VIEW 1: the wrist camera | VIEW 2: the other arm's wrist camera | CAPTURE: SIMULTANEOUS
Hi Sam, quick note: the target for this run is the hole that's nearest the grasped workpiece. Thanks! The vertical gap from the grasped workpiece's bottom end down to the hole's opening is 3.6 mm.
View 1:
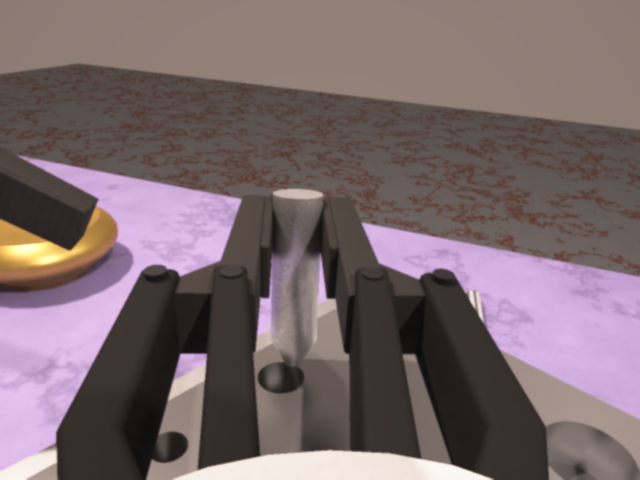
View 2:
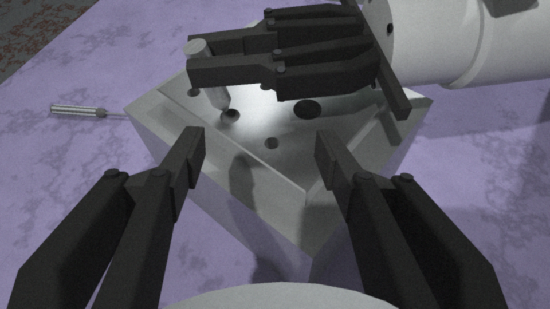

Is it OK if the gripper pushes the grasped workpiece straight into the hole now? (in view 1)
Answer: Not yet. Tilt the grasped workpiece's upper end 10 deg toward the camera, pivoting on its bottom. Shift the grasped workpiece 3.6 mm left and 2.7 mm toward the camera. Then slide it straight in.
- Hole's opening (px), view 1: (281, 377)
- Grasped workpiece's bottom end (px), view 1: (292, 362)
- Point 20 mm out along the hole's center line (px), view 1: (282, 324)
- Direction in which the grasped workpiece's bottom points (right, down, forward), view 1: [-0.04, 0.96, 0.28]
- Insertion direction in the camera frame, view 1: [-0.05, 0.90, 0.44]
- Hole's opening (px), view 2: (230, 115)
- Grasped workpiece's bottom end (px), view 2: (225, 109)
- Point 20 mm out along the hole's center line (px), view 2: (225, 95)
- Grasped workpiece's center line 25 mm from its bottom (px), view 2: (212, 83)
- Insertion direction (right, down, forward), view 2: [0.04, 0.58, 0.81]
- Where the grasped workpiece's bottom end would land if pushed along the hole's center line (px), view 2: (226, 112)
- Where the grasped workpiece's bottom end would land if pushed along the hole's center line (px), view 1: (292, 371)
